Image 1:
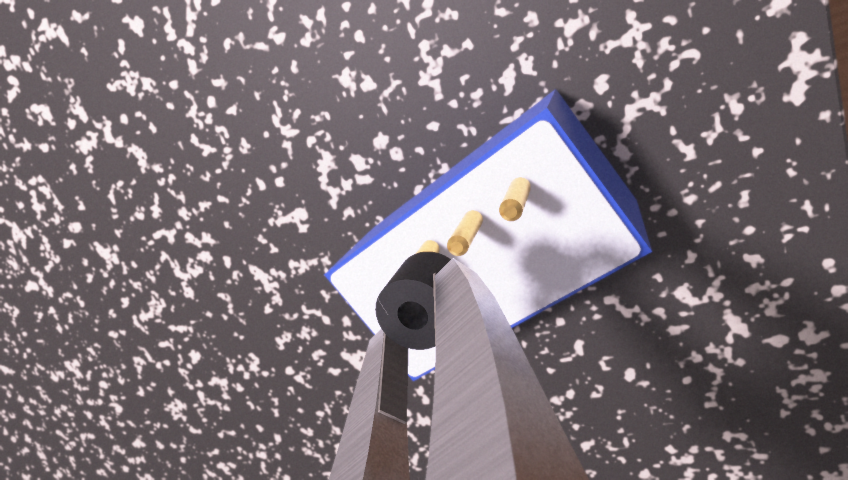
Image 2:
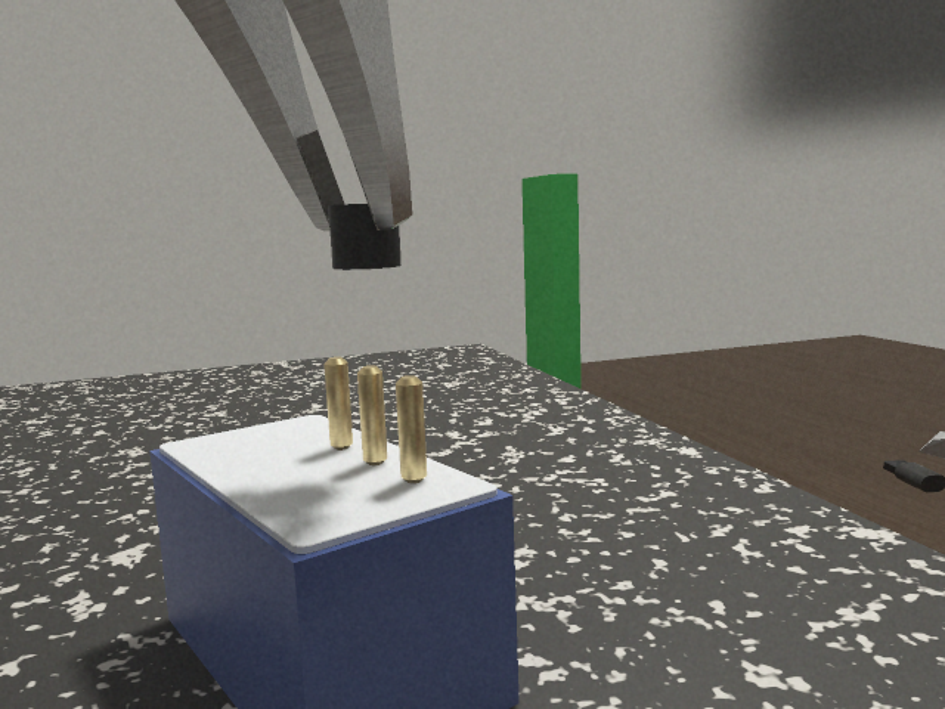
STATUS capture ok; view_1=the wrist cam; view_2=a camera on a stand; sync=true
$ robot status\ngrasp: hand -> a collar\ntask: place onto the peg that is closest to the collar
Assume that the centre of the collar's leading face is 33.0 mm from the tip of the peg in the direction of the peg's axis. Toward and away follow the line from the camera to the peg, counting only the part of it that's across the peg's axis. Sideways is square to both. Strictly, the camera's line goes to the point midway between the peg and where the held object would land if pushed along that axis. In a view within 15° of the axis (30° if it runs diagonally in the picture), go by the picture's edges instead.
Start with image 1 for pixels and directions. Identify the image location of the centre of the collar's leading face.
[431, 283]
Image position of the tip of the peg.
[456, 247]
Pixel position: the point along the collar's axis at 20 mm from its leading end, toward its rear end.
[412, 315]
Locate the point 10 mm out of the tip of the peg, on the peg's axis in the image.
[450, 258]
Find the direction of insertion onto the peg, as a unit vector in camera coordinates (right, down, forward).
[0.28, -0.36, 0.89]
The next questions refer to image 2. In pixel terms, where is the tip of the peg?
[369, 366]
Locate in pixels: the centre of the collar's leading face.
[367, 267]
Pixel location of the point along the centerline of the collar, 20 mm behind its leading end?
[363, 205]
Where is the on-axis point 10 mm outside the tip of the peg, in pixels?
[367, 337]
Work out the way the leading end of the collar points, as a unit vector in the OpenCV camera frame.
[0.04, 0.98, 0.17]
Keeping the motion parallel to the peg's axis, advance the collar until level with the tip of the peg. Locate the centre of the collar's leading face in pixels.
[373, 366]
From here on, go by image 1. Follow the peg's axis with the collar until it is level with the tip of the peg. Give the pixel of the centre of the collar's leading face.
[455, 244]
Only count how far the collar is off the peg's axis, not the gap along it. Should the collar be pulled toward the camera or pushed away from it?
pushed
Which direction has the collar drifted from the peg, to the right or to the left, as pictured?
It has drifted to the left.
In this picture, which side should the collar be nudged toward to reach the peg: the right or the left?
It should be nudged toward the right.
